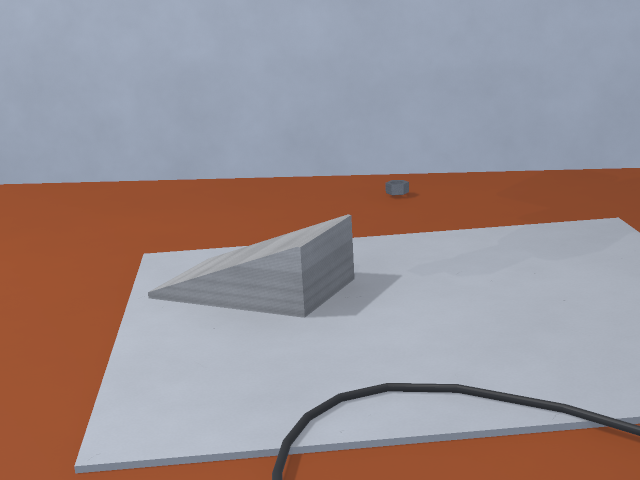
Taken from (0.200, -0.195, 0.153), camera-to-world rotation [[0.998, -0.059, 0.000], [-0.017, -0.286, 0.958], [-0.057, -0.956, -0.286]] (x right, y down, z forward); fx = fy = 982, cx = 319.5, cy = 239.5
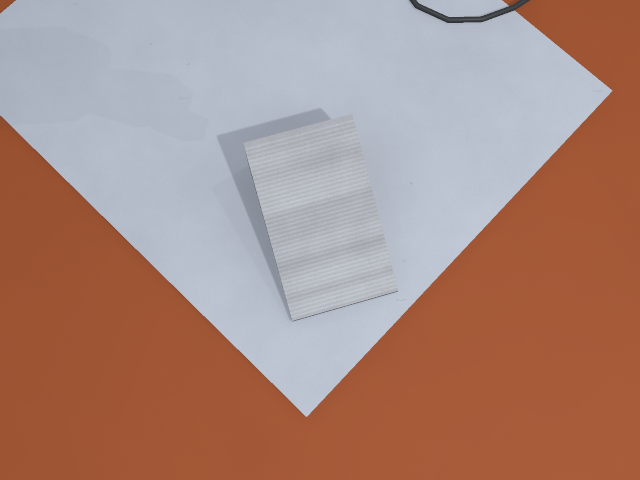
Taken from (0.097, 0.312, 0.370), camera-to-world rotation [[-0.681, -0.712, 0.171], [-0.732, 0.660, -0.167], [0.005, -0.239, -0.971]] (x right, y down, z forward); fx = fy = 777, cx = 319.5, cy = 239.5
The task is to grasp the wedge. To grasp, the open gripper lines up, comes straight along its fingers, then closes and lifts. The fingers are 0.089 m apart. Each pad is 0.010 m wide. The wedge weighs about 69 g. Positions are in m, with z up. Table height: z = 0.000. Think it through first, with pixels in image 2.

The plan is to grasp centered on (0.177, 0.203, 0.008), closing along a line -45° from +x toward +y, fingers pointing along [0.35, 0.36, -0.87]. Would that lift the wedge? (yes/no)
Open fingertips: (365, 242) and (368, 72)
Their height above the table: 0.008 m
Way in: a finger hits the wedge at (380, 243).
Answer: no
